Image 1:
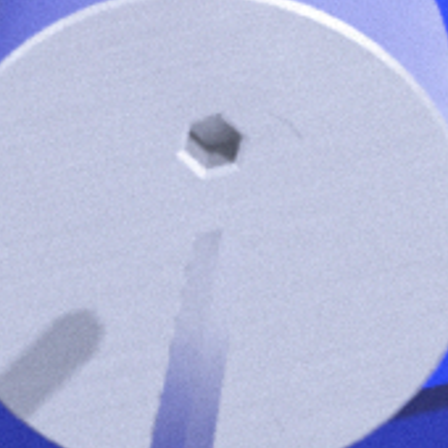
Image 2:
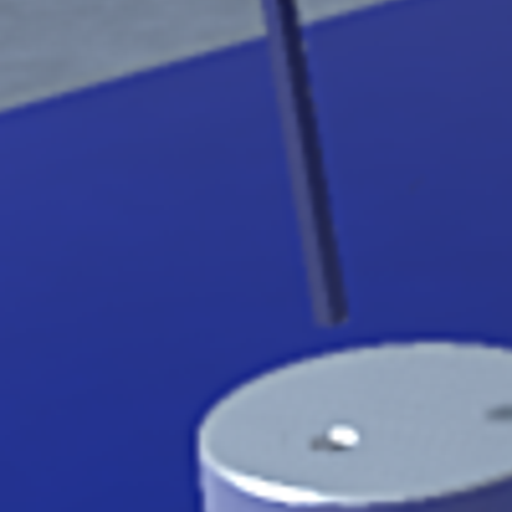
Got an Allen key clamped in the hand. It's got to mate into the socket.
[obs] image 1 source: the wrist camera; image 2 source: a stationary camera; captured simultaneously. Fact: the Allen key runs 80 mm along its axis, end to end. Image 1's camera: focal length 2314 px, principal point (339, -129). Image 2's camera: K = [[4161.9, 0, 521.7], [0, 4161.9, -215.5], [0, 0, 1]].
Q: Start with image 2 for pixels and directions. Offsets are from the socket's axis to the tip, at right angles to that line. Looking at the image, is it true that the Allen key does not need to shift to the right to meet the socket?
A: Yes
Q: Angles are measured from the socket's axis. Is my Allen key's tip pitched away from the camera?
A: Yes.
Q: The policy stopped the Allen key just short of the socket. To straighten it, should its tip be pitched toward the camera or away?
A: Its tip should be pitched toward the camera.
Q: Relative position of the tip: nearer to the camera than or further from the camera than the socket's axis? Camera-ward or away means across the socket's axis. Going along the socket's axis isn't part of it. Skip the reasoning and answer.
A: further
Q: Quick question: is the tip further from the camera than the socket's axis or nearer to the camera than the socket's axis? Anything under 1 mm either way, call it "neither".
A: further
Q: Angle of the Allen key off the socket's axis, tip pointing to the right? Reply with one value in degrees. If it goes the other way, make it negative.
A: +4
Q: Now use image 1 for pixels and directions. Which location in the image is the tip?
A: (215, 253)
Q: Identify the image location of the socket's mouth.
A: (212, 145)
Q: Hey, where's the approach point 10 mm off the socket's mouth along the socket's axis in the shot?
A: (208, 194)
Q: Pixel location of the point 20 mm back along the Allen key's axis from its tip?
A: (198, 346)
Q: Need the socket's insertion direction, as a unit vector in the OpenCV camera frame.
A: [-0.01, -0.31, 0.95]
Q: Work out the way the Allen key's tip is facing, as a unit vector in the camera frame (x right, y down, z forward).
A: [0.01, -0.20, 0.98]
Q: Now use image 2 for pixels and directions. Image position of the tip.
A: (332, 319)
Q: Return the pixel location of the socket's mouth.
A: (332, 441)
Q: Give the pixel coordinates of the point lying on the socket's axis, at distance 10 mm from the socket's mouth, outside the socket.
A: (325, 369)
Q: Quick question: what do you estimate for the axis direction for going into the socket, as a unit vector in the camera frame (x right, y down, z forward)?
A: [0.08, 0.97, 0.24]
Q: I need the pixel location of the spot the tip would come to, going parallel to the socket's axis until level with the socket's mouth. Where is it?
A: (343, 433)
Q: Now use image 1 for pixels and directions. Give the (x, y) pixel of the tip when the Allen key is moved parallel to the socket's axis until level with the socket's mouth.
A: (222, 173)
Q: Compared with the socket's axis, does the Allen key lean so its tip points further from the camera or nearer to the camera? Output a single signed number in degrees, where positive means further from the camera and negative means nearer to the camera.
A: +6
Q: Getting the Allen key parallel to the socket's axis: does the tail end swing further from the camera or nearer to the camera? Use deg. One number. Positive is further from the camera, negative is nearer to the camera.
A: +6
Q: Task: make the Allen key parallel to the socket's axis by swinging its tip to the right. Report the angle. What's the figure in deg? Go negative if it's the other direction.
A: -2
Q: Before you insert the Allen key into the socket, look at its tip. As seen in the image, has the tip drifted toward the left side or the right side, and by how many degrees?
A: The right side, 2 degrees
